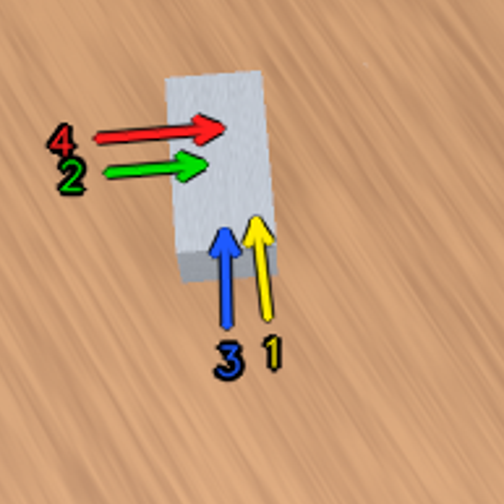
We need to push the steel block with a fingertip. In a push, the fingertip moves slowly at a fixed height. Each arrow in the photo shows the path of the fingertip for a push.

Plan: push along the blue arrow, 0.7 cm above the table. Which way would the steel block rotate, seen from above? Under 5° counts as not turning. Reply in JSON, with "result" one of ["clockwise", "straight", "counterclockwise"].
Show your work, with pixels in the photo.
The push goes from (227, 325) to (224, 232).
In the photo, it goes mostly up.
The center of mass is at (221, 176). Projected to the push's height, it's at (222, 187).
The push's line passes through the center of mass.
Pushing up, through the center of mass, slides it with almost no turn.
Answer: {"result": "straight"}
